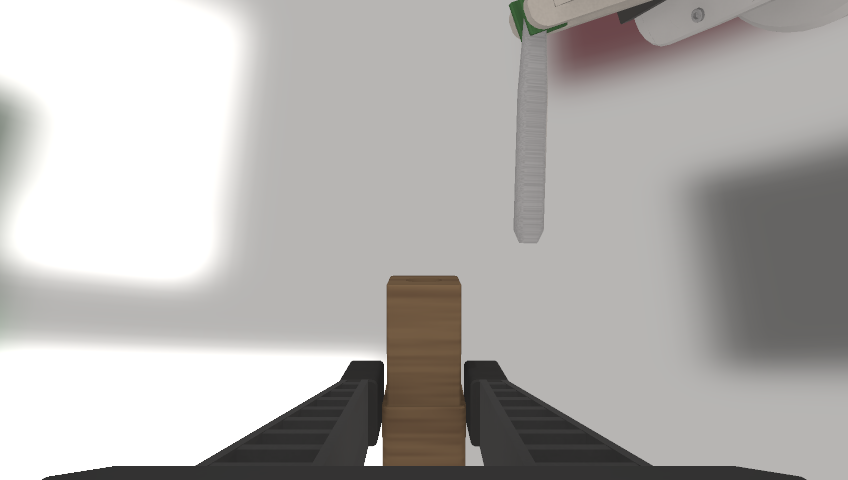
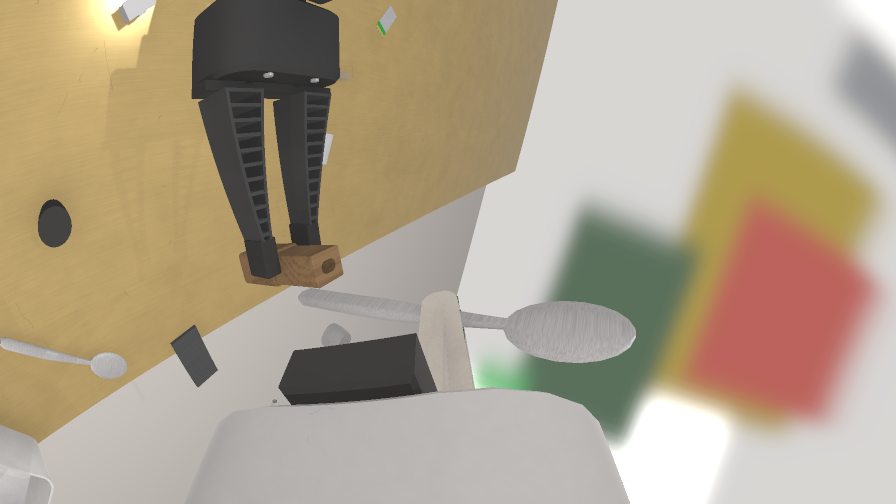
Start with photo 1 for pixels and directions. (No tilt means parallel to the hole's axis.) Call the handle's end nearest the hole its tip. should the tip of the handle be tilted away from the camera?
yes

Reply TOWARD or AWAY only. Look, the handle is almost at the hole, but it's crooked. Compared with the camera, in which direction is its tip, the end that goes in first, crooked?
TOWARD

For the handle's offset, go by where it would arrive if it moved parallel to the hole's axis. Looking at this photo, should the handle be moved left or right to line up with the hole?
It should be moved left.

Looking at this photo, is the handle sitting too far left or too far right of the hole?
It's sitting too far right.

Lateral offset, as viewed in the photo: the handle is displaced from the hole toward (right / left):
Right

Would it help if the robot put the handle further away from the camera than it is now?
No

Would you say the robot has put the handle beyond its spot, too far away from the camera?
Yes

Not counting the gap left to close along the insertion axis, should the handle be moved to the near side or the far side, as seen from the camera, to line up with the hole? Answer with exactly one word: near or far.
near
